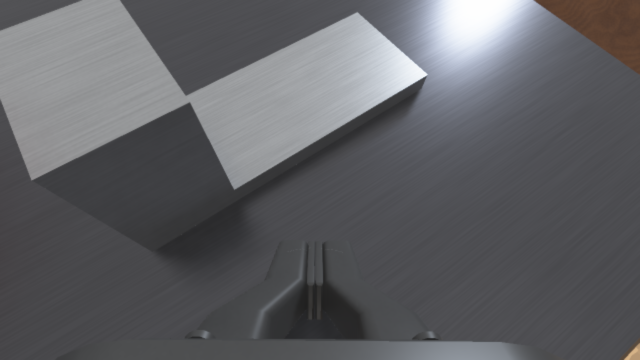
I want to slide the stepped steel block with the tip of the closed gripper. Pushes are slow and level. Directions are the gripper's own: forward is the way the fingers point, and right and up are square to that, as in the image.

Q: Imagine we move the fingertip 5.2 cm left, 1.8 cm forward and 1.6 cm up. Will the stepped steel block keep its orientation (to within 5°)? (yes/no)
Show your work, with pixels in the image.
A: The push goes from (315, 256) to (158, 183).
In the image, it goes mostly left.
The center of mass is at (197, 120). Projected to the push's height, it's at (192, 111).
The push's line passes below the center of mass.
Pushing left, below the center of mass, turns it clockwise.
Answer: no

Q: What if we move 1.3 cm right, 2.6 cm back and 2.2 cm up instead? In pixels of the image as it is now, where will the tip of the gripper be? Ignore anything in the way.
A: (381, 240)
